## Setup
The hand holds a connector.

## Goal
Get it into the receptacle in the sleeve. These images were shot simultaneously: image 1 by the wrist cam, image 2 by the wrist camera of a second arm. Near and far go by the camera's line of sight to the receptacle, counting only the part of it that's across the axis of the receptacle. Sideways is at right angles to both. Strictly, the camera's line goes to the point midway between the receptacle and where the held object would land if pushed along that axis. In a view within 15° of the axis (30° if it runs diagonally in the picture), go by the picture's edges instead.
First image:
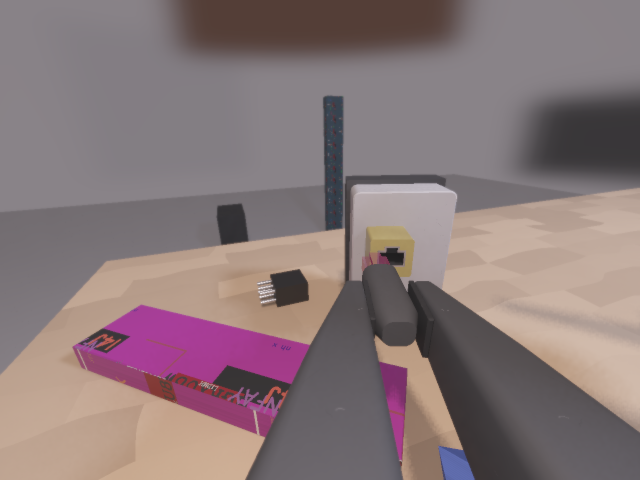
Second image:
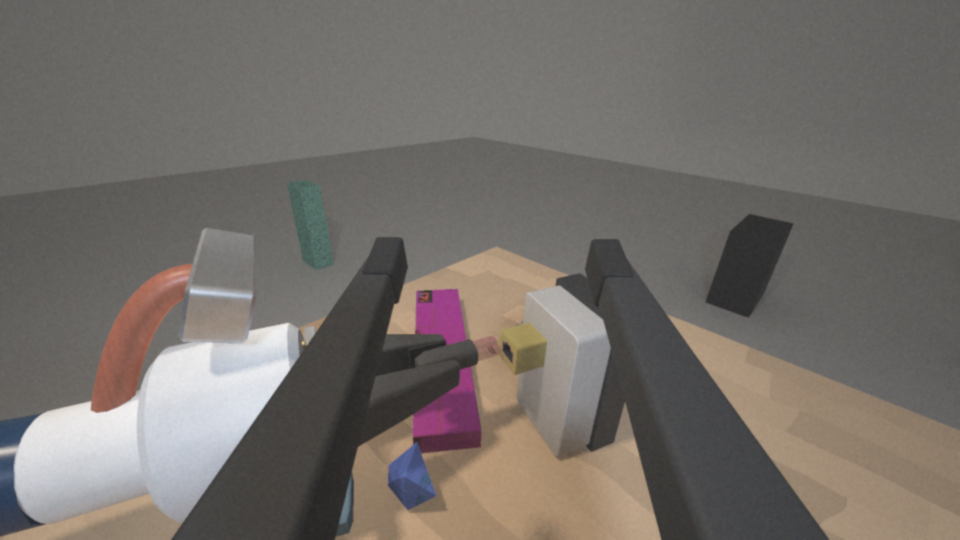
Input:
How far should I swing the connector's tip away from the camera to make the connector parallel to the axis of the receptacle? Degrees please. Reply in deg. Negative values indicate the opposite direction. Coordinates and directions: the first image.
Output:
+1.1
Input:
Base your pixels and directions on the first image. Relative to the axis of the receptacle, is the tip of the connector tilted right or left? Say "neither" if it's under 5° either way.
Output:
neither
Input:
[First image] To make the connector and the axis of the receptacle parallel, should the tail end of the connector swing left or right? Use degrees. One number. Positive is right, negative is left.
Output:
-1.1
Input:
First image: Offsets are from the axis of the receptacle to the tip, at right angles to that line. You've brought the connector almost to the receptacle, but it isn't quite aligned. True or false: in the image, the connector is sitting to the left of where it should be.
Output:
True
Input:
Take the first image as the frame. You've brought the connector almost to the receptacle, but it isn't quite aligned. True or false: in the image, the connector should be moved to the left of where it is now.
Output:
False
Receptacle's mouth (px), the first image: [391, 258]
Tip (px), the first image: [373, 262]
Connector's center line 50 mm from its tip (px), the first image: [398, 333]
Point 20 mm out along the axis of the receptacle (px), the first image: [400, 278]
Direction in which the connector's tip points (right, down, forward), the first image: [0.03, -0.37, 0.93]
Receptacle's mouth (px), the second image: [507, 352]
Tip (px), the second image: [495, 345]
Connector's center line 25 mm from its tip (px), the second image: [458, 356]
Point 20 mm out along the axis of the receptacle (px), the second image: [477, 360]
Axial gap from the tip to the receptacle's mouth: 3.9 mm
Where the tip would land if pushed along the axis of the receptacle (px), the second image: [500, 343]
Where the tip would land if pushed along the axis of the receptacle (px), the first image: [372, 258]
